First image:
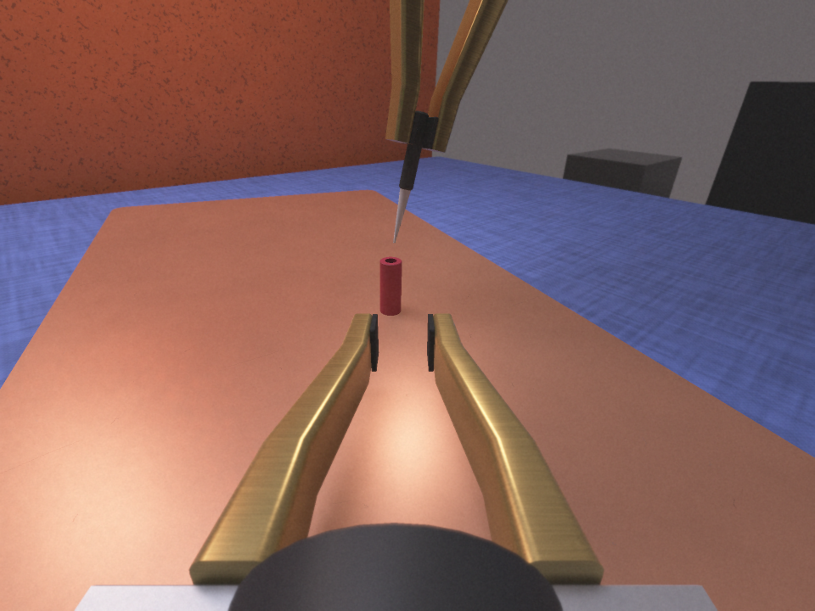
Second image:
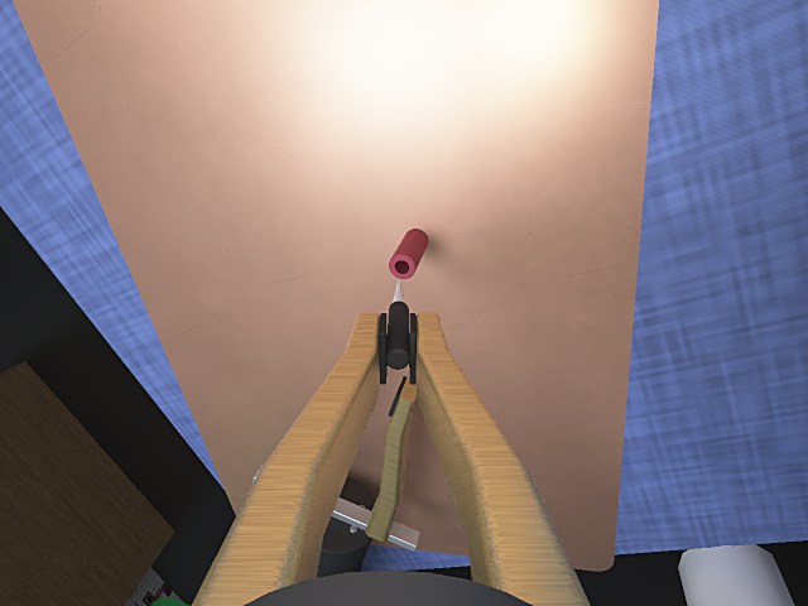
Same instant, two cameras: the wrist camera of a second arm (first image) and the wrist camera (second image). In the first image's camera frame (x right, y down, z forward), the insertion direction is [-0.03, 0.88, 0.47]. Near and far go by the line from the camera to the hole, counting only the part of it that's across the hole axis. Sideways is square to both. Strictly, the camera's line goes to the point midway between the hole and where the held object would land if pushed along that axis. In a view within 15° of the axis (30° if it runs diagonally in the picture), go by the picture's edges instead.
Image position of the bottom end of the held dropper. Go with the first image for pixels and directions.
(394, 242)
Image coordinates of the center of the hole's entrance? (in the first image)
(391, 260)
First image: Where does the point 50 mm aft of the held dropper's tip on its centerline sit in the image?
(412, 158)
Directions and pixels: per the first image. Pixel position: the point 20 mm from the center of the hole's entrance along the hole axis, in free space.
(391, 229)
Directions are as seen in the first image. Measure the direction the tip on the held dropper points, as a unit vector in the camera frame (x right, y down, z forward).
[-0.22, 0.92, 0.32]
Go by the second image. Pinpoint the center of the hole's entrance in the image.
(402, 267)
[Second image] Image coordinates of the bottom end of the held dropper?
(399, 280)
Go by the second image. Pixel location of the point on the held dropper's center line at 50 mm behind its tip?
(398, 328)
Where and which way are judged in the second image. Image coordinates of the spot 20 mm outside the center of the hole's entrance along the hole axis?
(392, 285)
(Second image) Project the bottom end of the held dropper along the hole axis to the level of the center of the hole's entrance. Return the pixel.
(405, 269)
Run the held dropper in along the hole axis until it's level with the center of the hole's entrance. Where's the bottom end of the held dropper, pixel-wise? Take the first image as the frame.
(393, 261)
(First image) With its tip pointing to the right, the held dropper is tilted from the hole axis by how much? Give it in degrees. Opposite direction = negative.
-11
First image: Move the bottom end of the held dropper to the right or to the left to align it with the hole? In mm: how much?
Left, 1.9 mm
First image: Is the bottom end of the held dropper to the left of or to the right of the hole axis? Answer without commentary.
Right
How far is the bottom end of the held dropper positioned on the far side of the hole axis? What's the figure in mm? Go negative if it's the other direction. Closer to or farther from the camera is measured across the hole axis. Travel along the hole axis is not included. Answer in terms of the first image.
-0.9
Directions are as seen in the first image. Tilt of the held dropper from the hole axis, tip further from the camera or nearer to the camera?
Nearer
